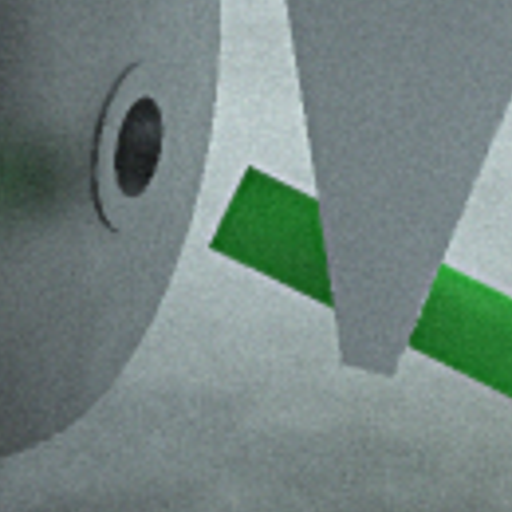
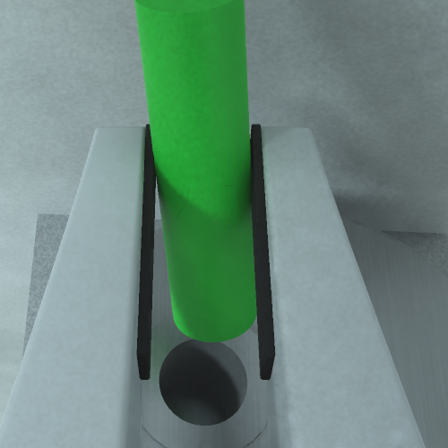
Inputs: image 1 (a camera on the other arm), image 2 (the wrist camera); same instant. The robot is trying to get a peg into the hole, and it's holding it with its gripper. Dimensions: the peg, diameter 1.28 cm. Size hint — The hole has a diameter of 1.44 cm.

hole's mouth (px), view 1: [139, 147]
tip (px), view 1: [228, 206]
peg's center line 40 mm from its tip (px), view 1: [483, 334]
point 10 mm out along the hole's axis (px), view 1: [203, 158]
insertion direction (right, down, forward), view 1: [-0.93, -0.22, 0.29]
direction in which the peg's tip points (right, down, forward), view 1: [-0.89, -0.44, -0.12]
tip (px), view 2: [214, 311]
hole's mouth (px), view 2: [203, 380]
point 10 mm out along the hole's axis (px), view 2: [210, 361]
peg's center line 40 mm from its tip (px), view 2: [195, 77]
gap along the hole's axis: 0.0135 m
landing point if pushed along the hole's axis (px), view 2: [204, 341]
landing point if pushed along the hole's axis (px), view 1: [141, 190]
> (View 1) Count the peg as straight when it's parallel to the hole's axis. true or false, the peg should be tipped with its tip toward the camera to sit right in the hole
false
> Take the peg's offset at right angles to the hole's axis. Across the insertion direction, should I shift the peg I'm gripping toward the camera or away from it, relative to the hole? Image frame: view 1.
I should shift it toward the camera.
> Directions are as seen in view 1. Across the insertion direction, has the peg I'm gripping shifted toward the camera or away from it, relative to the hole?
It has shifted away from the camera.
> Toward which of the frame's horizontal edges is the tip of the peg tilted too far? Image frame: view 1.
Toward the top edge
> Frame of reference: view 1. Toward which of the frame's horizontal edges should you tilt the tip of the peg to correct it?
Toward the bottom edge
